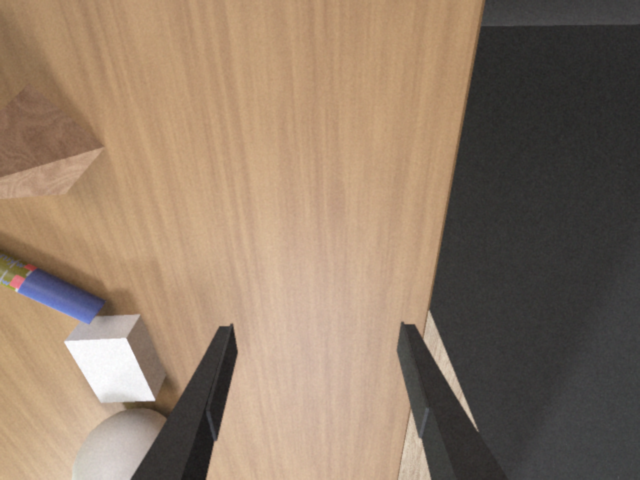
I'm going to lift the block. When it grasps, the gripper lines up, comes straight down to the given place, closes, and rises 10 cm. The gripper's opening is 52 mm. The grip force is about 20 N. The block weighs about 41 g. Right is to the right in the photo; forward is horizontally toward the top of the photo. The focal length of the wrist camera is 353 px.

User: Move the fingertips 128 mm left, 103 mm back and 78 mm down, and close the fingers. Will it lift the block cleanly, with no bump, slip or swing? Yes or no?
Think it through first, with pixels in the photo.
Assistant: Open fingertips: (82, 362) and (162, 361)
Their height above the table: 13 mm
Way in: clear.
The fingers overlap it by 8 mm from their tips.
Width at the pads: 36 mm
Once gripped, the pads press on it head-on.
Weight: about 41 g
Center of mass: (120, 359), 1 mm horizontally from the middle of where it's gripped
The pads can hold that.
Answer: Yes

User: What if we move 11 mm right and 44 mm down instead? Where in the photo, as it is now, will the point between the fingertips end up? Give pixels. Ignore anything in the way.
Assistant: (343, 259)

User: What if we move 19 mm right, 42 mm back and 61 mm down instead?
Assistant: (352, 308)

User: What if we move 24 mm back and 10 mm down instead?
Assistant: (317, 362)

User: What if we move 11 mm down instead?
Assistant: (317, 312)

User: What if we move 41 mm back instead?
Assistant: (317, 414)

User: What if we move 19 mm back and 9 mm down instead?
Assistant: (318, 356)

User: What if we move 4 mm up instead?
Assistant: (317, 347)

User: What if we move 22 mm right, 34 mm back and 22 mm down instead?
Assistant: (369, 355)
